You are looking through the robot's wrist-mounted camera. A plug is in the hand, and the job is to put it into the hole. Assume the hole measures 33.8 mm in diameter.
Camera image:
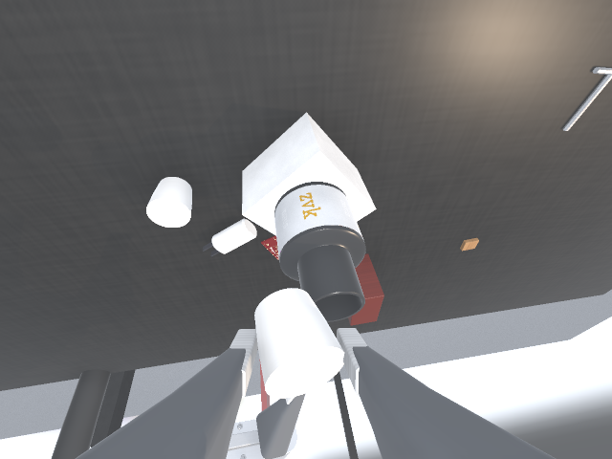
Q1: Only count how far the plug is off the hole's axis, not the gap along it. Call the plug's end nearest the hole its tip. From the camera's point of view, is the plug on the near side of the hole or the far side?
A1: The near side.
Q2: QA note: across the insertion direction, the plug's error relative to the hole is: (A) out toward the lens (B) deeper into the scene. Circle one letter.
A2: A
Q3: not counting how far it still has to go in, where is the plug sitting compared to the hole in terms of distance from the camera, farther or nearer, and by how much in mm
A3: nearer, 30.7 mm
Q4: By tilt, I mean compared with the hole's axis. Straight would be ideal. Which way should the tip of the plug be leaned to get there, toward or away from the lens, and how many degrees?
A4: Toward the lens, 9°
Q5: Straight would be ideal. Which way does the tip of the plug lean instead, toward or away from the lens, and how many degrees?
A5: Away from the lens, 9°
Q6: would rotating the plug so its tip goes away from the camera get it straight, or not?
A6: no
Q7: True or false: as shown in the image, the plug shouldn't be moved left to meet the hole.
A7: True
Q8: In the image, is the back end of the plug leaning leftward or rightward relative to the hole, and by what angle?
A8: Rightward, 13°
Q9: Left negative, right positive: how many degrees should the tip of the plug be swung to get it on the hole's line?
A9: 13°
